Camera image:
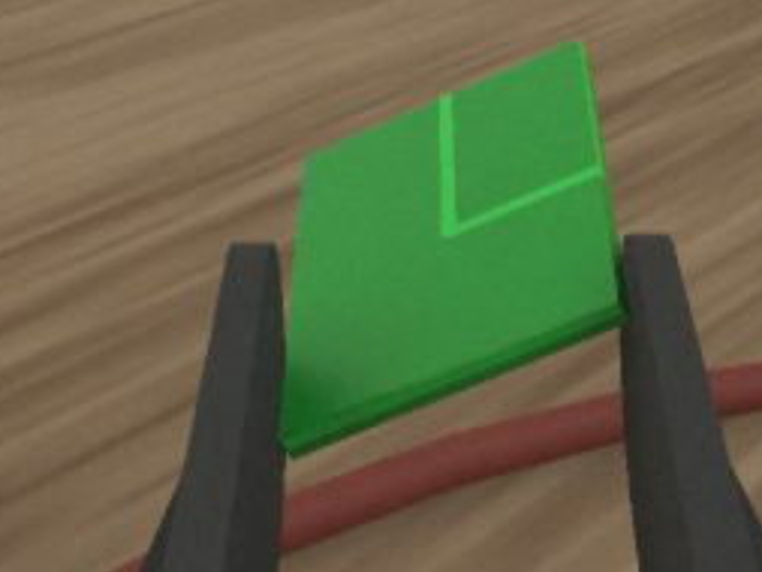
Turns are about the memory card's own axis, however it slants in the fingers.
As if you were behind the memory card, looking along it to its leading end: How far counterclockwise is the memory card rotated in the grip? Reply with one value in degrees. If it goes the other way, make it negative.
25

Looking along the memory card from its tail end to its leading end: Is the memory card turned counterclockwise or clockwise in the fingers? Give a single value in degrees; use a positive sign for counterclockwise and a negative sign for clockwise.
25

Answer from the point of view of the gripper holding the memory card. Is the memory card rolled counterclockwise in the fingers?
yes
